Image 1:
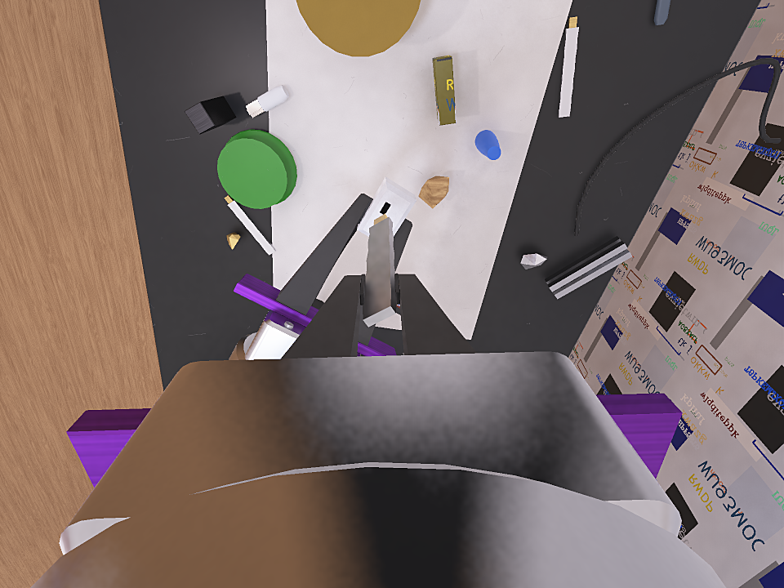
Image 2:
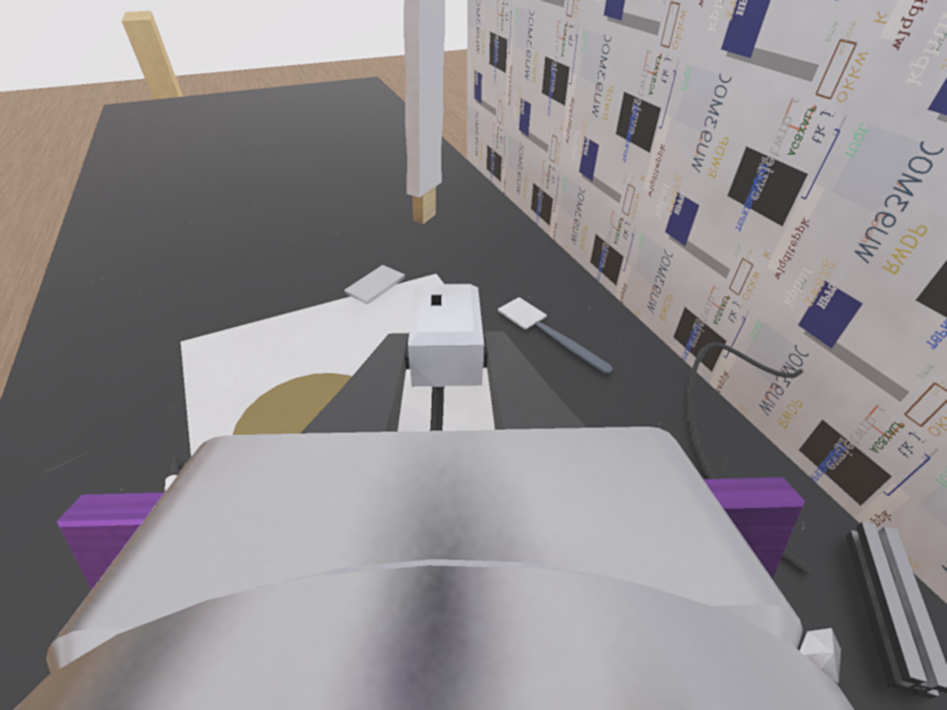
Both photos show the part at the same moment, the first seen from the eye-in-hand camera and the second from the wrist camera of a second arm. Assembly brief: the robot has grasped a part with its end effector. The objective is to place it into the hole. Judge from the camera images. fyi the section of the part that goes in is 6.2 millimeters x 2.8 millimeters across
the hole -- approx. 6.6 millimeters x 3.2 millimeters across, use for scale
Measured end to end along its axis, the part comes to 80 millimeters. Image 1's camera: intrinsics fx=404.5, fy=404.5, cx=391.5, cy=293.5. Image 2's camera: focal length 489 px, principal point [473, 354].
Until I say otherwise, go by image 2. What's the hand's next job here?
Swing the part's tail end 3 degrees left and 5 degrees away from the camera, pivoting on its tip. Turn it 28 degrees counterclockwise, as seen from its tail end. Shift the part 0.0023 m right. Then push it straight in.

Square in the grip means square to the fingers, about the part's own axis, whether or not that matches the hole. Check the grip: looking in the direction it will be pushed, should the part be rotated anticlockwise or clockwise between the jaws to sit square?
It should be rotated clockwise between the jaws.

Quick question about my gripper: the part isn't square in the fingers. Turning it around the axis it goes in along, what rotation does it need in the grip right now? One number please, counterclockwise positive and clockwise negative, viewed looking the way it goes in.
-30°

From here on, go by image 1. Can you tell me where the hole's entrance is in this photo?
[385, 208]

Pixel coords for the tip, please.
[381, 219]

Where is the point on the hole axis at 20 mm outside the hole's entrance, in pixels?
[385, 218]

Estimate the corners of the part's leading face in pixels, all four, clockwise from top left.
[373, 219], [385, 213], [388, 218], [377, 224]

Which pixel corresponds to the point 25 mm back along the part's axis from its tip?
[380, 241]

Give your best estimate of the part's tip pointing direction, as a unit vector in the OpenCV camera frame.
[-0.02, -0.53, 0.85]

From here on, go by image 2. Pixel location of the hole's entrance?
[436, 300]

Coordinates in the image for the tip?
[424, 218]

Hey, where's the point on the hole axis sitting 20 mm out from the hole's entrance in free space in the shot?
[434, 232]

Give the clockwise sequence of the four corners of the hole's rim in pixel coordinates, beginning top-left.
[430, 294], [442, 294], [441, 306], [430, 306]

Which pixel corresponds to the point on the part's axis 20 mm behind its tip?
[424, 134]

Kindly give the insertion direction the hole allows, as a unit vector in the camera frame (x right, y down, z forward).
[-0.02, 0.81, 0.59]

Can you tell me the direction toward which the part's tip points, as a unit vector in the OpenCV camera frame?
[-0.07, 0.75, 0.66]

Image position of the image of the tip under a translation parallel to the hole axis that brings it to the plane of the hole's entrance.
[428, 300]

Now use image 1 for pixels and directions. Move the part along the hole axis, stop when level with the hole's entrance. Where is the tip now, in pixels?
[381, 206]
